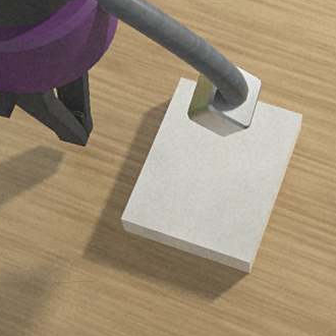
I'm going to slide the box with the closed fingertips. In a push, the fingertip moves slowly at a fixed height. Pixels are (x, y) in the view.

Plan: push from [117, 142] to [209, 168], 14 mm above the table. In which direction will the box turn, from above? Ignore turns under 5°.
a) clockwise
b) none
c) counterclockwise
b
